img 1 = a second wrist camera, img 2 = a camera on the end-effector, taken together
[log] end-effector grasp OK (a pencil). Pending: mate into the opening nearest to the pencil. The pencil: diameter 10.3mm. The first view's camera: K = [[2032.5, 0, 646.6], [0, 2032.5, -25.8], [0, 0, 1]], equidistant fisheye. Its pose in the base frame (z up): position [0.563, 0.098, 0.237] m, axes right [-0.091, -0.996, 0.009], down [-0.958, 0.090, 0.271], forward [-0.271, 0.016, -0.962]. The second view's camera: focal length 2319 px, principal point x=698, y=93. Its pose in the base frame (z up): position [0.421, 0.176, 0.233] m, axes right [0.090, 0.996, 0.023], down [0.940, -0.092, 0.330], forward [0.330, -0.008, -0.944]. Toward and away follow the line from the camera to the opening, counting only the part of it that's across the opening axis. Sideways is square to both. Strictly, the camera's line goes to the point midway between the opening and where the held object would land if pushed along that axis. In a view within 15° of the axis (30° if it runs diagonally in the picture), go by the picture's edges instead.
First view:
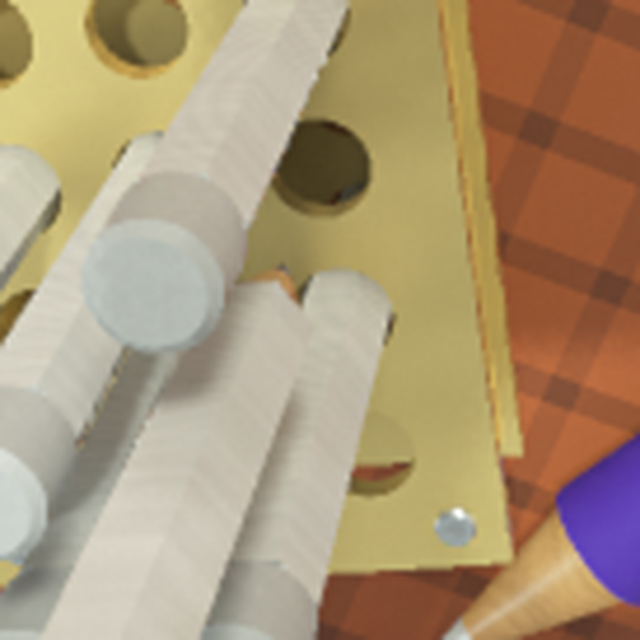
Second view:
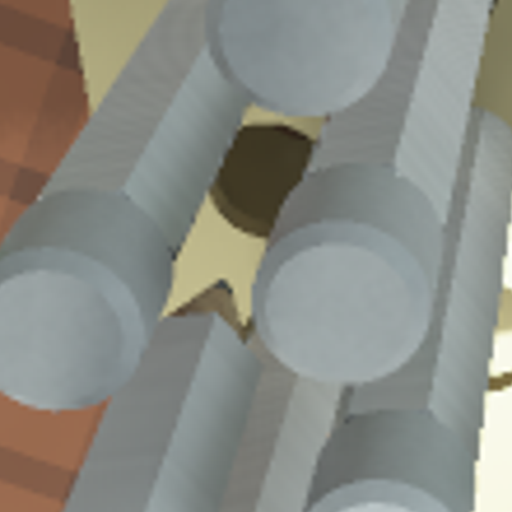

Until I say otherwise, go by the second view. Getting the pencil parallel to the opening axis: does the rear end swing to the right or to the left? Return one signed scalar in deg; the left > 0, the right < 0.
1

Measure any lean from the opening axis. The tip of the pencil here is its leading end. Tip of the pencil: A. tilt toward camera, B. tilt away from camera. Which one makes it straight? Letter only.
B

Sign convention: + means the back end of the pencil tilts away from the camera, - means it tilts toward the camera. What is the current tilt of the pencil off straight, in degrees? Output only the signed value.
+2

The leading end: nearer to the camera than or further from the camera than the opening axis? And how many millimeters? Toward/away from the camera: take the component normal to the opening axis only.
Nearer, 0.7 mm
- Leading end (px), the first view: x=282, y=270
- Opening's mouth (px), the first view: x=319, y=168
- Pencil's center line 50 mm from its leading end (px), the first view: x=164, y=539
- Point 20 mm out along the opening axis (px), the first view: x=289, y=246
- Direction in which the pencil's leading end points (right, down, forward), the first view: [0.00, -0.24, 0.97]
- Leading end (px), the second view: x=223, y=285
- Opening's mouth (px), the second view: x=269, y=181
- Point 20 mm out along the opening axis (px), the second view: x=231, y=274
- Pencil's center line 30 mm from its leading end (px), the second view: x=149, y=488
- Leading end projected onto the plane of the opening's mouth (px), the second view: x=269, y=173
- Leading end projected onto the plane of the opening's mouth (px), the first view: x=319, y=175
